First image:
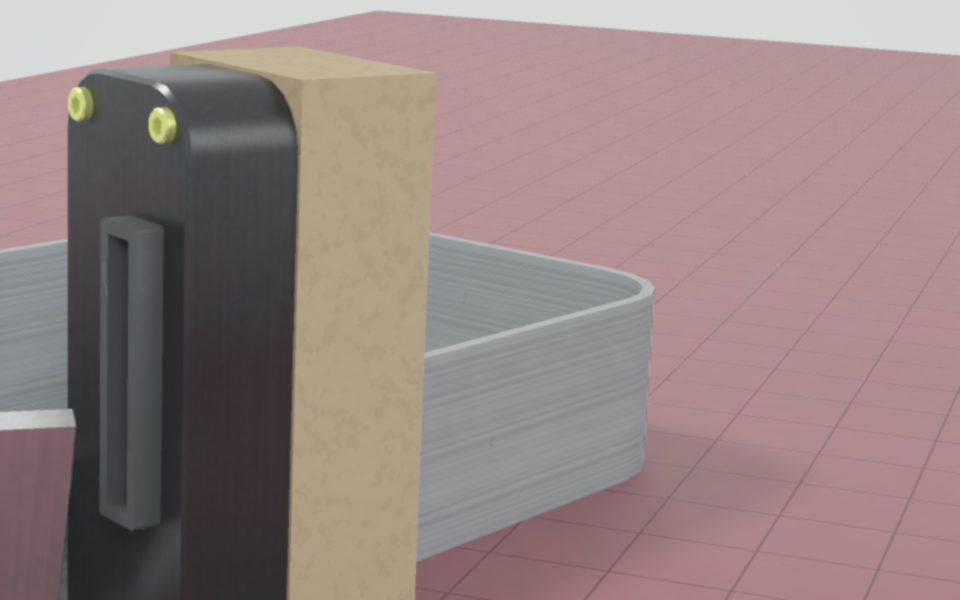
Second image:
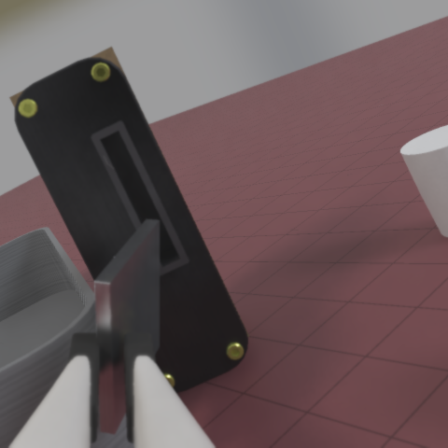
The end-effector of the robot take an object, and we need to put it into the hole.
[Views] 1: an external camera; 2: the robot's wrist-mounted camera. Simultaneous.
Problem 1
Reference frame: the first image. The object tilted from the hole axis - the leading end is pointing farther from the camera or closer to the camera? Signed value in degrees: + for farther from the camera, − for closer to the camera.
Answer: -19
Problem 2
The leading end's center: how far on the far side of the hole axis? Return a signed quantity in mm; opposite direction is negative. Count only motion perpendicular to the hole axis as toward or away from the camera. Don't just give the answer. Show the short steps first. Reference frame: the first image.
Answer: Leading end at (65, 514), hole at (117, 375)
Gap along the axis ≈ 4.3 mm
Pushed straight in, it lands at (92, 509)
Its miss has a component of 46.9 px farther from the camera
Scale that way ≈ 3.48 px/mm
Offset = 46.9 / 3.48 = 13.5 mm
Answer: 13.5
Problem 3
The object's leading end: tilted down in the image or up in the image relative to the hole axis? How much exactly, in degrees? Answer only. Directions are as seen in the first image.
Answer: down, 7°
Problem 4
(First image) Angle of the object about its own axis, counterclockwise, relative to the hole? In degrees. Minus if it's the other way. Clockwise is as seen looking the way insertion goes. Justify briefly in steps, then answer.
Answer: Across its leading end, its midline runs from (63, 505) to (67, 523)
Matched to the hole, that would run from (63, 510) to (67, 518)
So it's rolled about 26° clockwise
Answer: -26
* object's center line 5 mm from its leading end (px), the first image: (29, 516)
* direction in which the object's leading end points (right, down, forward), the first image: [0.94, -0.03, 0.33]
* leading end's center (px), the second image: (153, 284)
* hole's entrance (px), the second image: (140, 200)
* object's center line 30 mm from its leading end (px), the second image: (117, 340)
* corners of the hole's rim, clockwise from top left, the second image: (99, 139), (118, 130), (180, 258), (162, 267)
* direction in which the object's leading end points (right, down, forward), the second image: [0.33, -0.30, 0.90]
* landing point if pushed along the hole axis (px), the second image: (152, 279)
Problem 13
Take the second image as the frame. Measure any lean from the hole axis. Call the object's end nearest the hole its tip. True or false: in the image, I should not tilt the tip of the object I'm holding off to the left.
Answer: False
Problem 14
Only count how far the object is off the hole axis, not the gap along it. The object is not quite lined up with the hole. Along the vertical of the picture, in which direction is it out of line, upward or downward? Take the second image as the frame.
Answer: Downward
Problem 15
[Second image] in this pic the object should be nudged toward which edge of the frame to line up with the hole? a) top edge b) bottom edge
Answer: a
